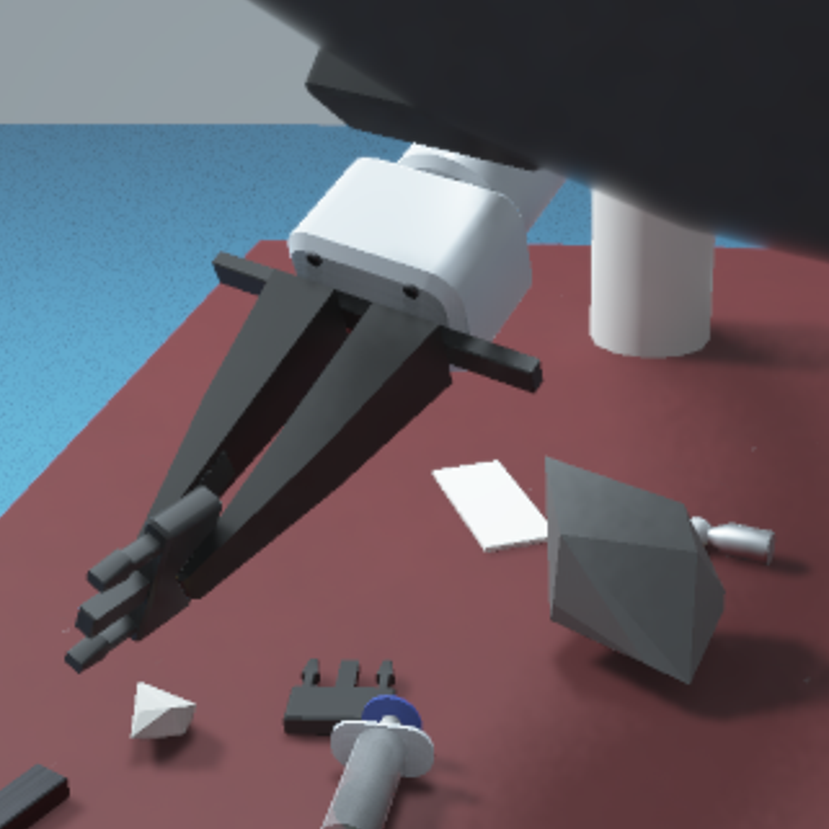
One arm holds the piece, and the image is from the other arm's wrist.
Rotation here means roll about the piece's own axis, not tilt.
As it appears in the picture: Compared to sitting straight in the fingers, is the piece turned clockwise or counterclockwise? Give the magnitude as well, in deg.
Clockwise, 17°
